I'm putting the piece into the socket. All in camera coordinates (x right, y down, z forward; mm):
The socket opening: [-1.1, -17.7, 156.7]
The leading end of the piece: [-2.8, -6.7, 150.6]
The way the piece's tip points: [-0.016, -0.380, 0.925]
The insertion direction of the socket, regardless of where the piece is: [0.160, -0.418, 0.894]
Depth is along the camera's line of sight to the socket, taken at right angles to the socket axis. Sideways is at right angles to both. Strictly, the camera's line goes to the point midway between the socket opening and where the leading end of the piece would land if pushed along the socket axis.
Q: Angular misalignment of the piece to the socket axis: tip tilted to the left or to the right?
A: Left
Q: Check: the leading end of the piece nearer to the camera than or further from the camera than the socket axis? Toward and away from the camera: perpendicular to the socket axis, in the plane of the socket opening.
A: Further
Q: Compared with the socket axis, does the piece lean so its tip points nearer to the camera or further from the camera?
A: Further
